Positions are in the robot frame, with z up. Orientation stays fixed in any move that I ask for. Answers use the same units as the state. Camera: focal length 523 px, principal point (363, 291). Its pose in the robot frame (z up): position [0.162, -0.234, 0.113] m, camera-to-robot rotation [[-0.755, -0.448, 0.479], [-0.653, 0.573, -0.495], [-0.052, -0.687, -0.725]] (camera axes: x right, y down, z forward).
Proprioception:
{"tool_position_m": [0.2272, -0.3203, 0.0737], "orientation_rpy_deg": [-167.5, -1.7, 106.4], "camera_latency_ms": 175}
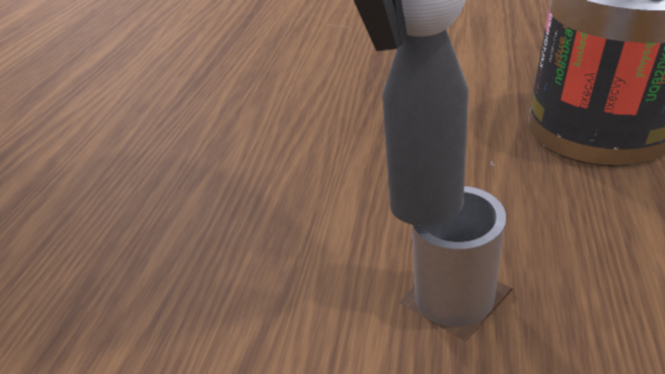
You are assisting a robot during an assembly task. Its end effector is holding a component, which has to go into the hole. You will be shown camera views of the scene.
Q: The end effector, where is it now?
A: [0.2272, -0.3203, 0.0737]
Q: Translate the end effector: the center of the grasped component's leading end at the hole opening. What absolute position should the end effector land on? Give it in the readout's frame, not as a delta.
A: [0.2193, -0.3225, 0.0729]
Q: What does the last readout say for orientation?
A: [-167.5, -1.7, 106.4]
